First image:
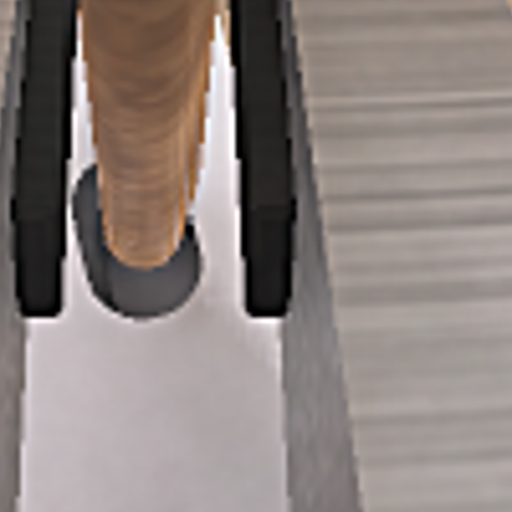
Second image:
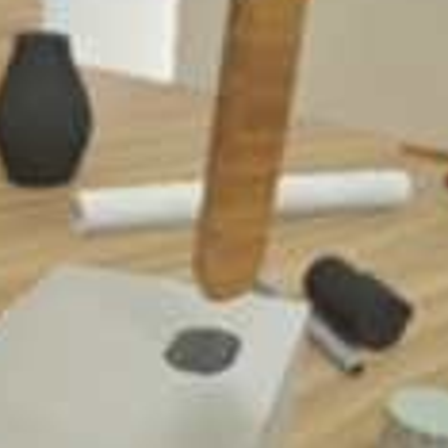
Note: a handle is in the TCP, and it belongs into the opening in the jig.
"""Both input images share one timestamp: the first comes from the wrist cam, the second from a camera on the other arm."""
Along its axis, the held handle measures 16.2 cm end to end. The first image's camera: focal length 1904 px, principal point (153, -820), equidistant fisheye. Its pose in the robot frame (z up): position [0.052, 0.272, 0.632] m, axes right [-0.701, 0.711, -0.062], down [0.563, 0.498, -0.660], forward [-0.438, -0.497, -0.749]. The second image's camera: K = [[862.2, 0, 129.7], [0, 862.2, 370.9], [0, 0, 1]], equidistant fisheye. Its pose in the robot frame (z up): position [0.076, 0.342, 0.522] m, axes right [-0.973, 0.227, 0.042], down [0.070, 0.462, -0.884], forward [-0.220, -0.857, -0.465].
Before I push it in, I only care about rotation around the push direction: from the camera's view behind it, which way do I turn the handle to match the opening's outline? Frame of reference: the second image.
Counterclockwise
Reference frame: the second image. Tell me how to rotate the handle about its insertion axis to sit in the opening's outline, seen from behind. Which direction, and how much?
Counterclockwise, 30 degrees
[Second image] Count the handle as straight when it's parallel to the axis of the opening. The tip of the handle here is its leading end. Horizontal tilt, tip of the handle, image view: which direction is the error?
Left
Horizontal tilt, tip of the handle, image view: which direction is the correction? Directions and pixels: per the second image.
Right
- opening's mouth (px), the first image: (135, 234)
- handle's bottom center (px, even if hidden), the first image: (152, 212)
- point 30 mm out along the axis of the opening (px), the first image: (104, 163)
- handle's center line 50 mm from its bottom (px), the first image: (152, 30)
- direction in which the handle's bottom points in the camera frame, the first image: [0.00, 0.68, 0.73]
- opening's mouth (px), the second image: (203, 349)
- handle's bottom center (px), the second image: (223, 294)
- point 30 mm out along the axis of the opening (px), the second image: (222, 124)
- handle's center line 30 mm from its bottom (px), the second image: (260, 61)
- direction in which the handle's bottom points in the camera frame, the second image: [-0.11, 0.87, 0.47]
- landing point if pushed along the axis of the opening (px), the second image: (217, 352)
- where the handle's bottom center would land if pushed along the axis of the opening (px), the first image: (159, 229)
